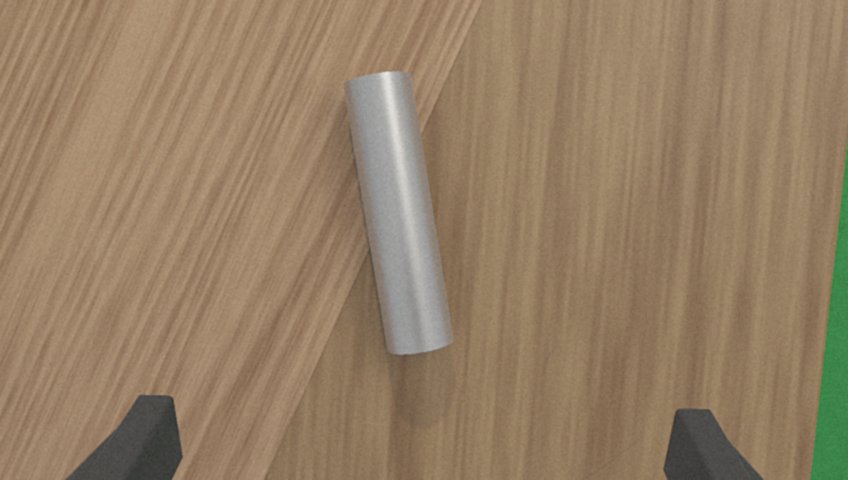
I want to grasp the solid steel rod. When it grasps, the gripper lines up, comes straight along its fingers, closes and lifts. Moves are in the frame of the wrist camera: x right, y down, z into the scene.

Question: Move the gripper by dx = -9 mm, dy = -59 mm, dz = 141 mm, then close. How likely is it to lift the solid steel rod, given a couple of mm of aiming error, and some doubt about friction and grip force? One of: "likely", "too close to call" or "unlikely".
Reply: likely

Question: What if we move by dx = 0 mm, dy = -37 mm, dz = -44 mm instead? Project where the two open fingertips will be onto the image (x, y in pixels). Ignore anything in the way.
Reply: (23, 190) and (825, 209)

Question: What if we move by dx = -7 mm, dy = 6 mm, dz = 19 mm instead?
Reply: (178, 428) and (597, 439)
